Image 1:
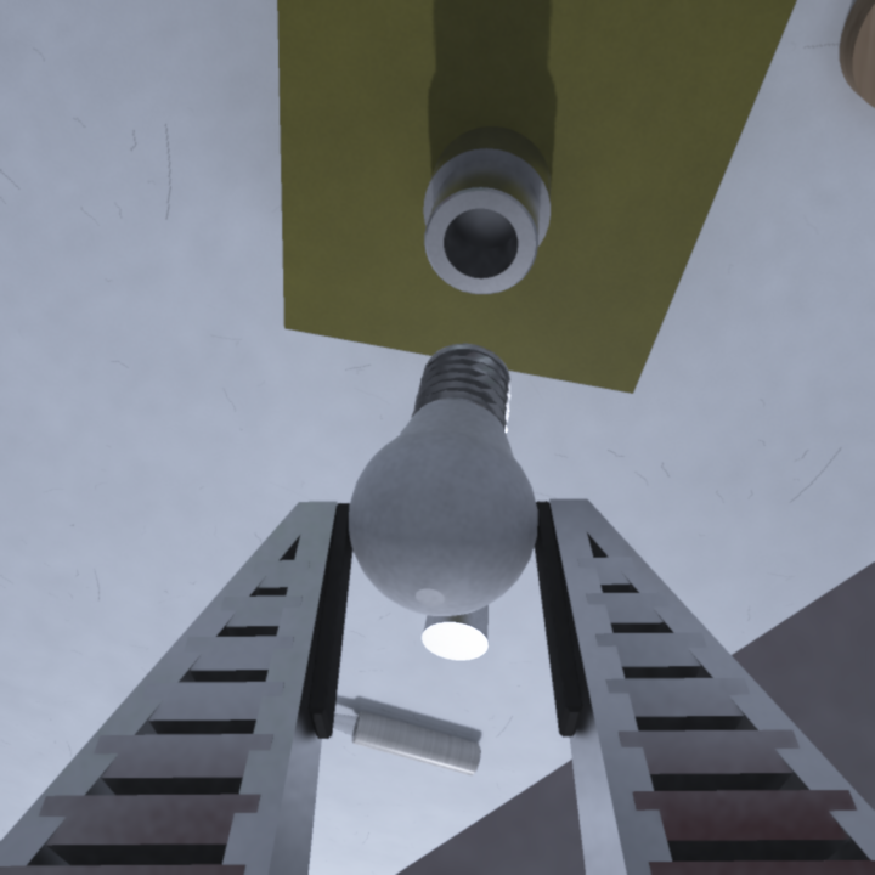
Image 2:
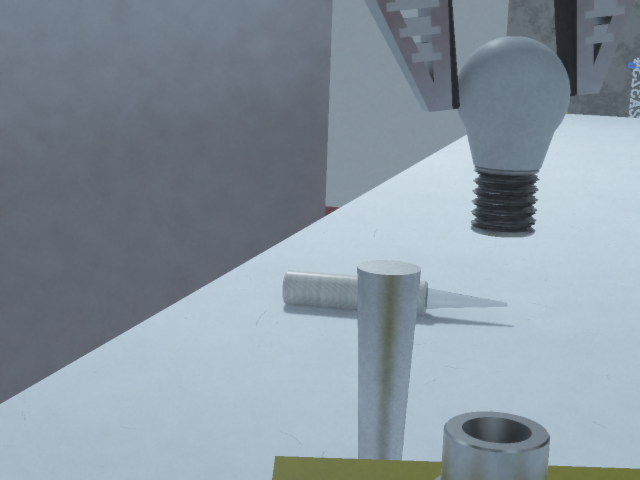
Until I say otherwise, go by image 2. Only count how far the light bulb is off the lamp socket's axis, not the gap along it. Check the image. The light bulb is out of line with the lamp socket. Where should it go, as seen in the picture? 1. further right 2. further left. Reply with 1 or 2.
1
